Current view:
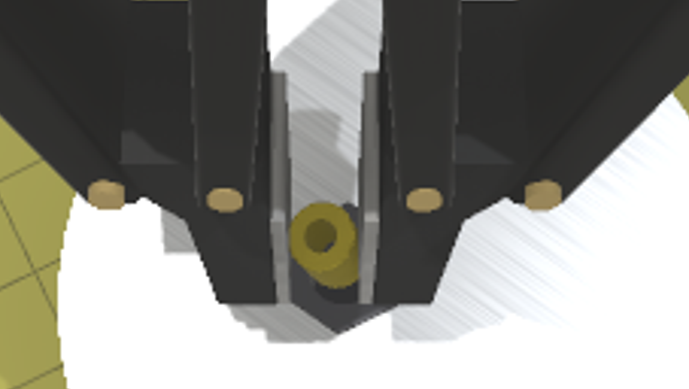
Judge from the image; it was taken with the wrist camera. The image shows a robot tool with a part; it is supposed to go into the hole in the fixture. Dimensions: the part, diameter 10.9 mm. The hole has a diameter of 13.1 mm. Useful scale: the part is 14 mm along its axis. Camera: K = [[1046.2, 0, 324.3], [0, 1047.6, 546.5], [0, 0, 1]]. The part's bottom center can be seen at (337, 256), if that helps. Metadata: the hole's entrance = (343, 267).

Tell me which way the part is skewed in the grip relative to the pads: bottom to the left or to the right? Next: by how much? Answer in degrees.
11° right

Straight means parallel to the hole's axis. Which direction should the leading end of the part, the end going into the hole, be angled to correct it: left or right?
left

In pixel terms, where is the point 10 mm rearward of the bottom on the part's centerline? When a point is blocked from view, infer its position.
(326, 242)

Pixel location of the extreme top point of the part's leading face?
(337, 223)

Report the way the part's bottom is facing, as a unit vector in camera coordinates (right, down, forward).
[0.20, -0.06, 0.98]

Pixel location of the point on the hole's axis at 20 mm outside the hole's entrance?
(341, 241)

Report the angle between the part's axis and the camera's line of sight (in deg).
16

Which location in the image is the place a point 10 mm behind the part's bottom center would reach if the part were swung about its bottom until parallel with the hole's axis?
(336, 242)

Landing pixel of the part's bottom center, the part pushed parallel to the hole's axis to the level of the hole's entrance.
(338, 267)

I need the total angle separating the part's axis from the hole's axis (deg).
10
